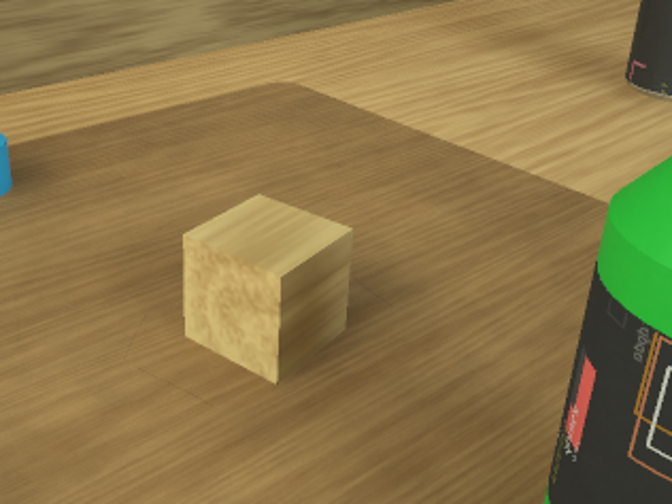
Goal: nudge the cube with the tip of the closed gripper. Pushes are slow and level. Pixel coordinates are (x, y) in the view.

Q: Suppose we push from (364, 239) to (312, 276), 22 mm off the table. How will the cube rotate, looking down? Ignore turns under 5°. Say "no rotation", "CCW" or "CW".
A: CW
